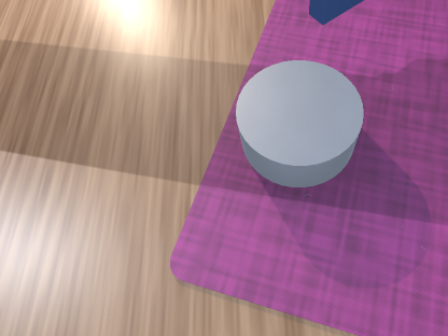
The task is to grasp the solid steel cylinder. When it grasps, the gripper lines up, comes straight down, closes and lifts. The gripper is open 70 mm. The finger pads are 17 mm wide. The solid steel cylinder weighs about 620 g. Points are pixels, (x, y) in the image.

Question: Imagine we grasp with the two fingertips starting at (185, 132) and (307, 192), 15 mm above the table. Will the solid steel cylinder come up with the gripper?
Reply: No.
